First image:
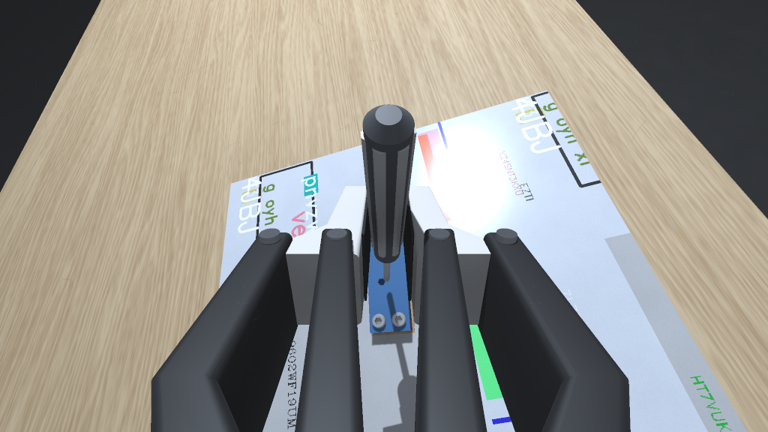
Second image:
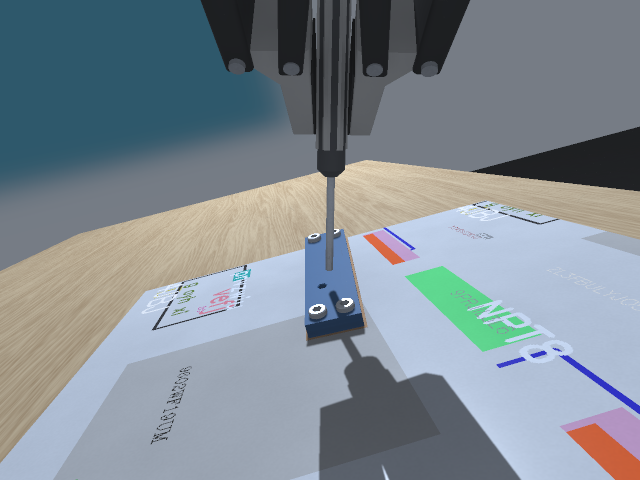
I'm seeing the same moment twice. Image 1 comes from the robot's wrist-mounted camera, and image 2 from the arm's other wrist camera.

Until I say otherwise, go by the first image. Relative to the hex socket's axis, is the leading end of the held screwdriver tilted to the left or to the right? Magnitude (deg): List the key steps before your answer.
Leading end at (386, 279)
50 mm back along its center line: (387, 240)
If it were straight, that would be at (353, 256)
The difference has a component of 32.1 px to the right
At about 2.66 px/mm, that's 32.1 / 2.66 = 12.1 mm
Its rear end leans asin(12.1 / 50) = 14° that way, so its leading end points to the left
=> Left, 14 degrees

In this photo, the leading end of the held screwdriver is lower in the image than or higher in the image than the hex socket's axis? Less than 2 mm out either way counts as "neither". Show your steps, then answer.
Leading end at (386, 279), hex socket at (381, 282)
Gap along the axis ≈ 6.3 mm
Pushed straight in, it lands at (389, 281)
Its miss has a component of 0.7 px toward the top of the picture
Scale that way ≈ 1.95 px/mm
Offset = 0.7 / 1.95 = 0.4 mm
=> neither

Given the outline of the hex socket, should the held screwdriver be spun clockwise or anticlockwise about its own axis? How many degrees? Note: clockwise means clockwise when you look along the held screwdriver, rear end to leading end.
Hard to tell from this view: probably between 8 degrees clockwise and 33 degrees anticlockwise. I'd look again from closer, or from another side.

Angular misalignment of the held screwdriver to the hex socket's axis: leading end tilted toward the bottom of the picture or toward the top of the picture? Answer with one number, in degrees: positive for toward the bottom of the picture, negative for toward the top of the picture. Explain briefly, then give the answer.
Leading end at (386, 279)
50 mm back along its center line: (387, 240)
If it were straight, that would be at (353, 256)
The difference has a component of 15.2 px toward the top of the picture
At about 2.69 px/mm, that's 15.2 / 2.69 = 5.7 mm
Its rear end leans asin(5.7 / 50) = 7° that way, so its leading end points toward the bottom of the picture
=> 7

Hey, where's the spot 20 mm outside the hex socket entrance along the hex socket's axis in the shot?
(370, 275)

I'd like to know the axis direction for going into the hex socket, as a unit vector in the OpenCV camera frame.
[0.24, 0.31, 0.92]

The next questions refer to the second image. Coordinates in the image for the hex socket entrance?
(322, 286)

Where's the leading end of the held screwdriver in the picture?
(329, 269)

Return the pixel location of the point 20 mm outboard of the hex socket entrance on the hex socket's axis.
(310, 242)

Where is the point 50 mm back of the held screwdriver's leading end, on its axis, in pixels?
(331, 141)

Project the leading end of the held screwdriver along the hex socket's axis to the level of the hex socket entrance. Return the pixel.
(332, 283)
